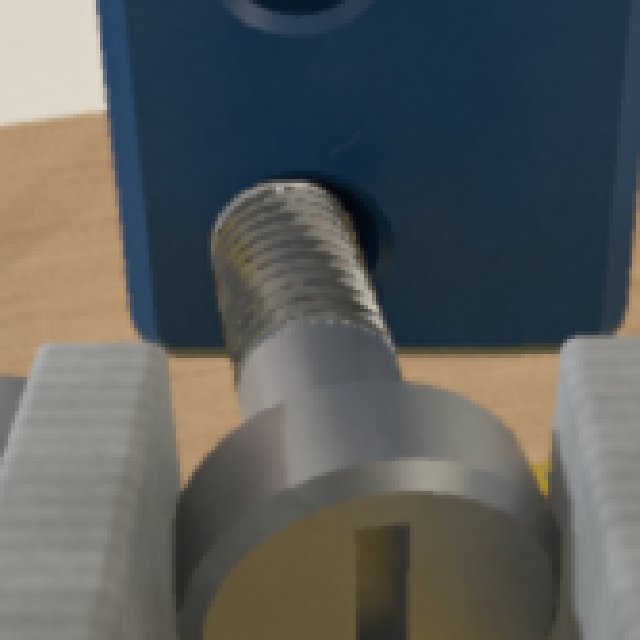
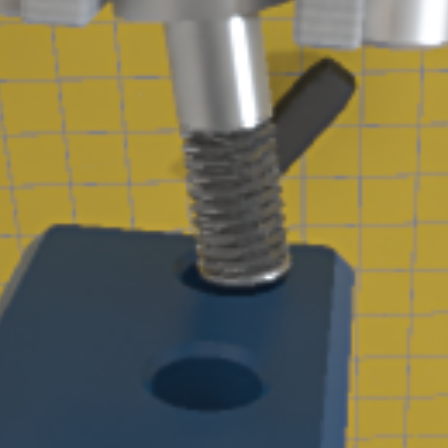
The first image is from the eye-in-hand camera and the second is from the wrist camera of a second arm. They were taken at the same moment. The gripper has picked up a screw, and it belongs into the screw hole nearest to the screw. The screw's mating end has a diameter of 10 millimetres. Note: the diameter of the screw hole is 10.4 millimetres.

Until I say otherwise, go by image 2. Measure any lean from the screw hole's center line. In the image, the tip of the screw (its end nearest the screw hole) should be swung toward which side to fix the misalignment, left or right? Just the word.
left
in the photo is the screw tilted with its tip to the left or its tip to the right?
right
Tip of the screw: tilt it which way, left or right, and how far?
10° to the left
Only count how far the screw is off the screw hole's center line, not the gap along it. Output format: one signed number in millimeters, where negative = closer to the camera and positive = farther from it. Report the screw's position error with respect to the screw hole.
-2
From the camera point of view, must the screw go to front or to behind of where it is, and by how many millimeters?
To behind, 2 mm
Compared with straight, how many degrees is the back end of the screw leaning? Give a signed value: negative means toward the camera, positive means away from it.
+5°
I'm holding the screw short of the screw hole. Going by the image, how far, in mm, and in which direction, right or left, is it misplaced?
2 mm, right
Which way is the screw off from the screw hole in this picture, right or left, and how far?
Right, 2 mm
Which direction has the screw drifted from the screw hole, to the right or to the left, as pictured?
It has drifted to the right.
